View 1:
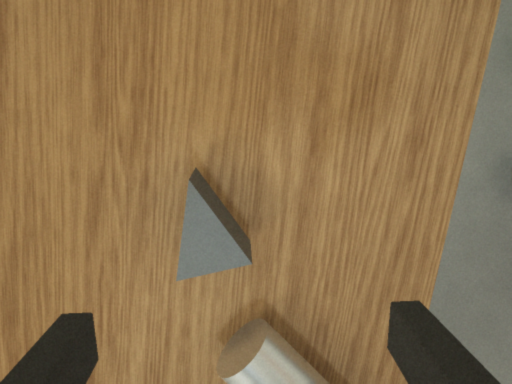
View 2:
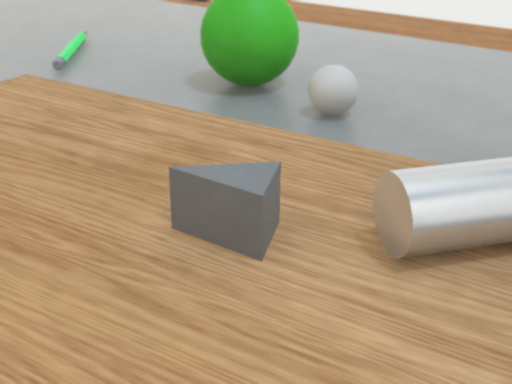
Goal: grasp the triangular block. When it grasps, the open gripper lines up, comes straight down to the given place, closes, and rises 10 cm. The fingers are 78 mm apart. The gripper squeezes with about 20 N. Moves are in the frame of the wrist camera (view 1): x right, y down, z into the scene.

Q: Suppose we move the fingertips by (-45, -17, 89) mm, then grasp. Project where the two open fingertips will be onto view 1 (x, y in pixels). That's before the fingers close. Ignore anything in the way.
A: (77, 236) and (238, 231)

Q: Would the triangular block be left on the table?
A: Yes.
